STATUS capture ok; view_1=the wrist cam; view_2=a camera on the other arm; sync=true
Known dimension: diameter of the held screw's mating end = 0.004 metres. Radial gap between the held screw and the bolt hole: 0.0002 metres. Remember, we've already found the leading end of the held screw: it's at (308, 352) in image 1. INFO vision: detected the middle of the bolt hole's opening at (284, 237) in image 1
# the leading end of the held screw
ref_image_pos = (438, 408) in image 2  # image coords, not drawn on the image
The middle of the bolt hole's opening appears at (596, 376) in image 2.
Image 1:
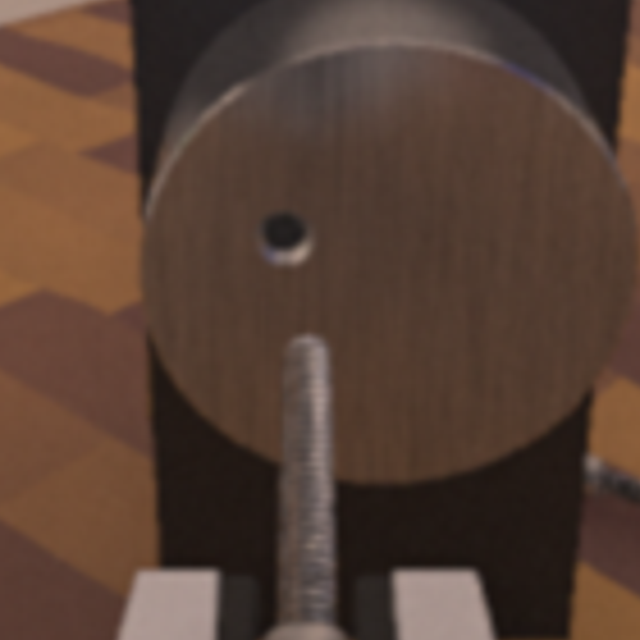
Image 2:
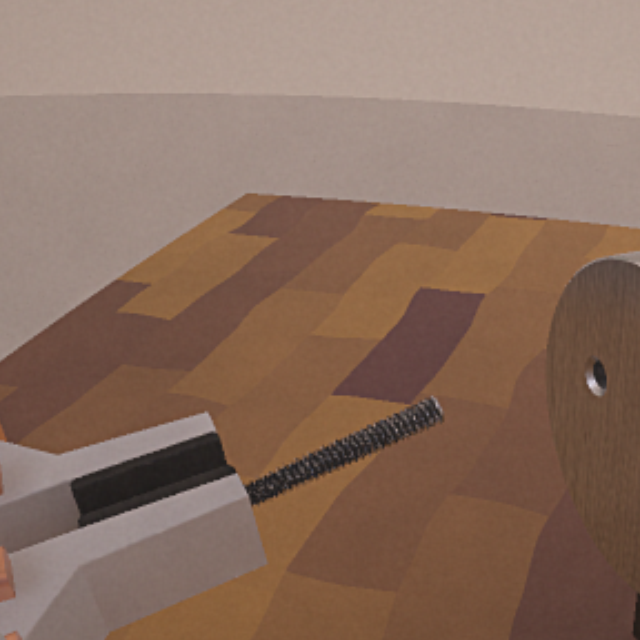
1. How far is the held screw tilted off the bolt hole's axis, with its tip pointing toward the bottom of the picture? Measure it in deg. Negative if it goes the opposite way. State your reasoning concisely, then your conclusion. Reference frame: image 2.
Tip at (438, 408)
20 mm back along its center line: (300, 472)
If it were straight, that would be at (293, 444)
The difference has a component of 28.8 px toward the bottom of the picture
At about 7.9 px/mm, that's 28.8 / 7.9 = 3.6 mm
Its rear end leans asin(3.6 / 20) = 10° that way, so its tip points toward the top of the picture
So: -10
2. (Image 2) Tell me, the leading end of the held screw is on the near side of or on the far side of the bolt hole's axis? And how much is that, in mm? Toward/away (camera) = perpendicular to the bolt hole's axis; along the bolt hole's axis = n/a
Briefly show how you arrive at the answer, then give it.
Image 2: tip at (438, 408), bolt hole at (596, 376)
Image 1: tip at (308, 352), bolt hole at (284, 237)
Let g be the gap along the axis, d the offset away from image 2's camera, and s the offset downward in image 2
s ≈ -0.7 mm
In image 2 it looks 21.1 mm out along the axis: 0.87 g + 0.49 d = 21.1
In image 1 it looks 2.3 mm across the axis (right is positive): -0.83 d + 0.56 s = 2.3
Solving: g = 26.1 mm, d = -3.2 mm
So: 3.2 mm to the near side
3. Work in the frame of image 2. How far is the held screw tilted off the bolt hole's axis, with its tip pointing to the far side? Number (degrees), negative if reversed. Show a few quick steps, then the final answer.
If it were straight, the held screw would be seen about 70° from end-on
It's seen about 77° from end-on
Its rear end leans 77 - 70 = 7° to the far side, so its tip points to the near side
So: -7
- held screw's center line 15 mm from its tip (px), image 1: (307, 495)
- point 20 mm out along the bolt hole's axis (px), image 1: (280, 339)
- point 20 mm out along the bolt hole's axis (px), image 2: (472, 406)
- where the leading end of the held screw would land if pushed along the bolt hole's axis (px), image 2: (605, 368)
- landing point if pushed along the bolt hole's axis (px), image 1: (308, 216)
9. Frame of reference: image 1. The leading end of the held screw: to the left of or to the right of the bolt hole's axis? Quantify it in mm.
2.4 mm right
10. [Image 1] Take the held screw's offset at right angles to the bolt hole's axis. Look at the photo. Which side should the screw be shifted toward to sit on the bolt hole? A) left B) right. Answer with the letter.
A
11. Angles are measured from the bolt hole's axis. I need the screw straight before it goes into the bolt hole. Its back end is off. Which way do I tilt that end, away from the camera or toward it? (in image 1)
Toward the camera.
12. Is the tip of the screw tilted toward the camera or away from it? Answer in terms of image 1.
toward
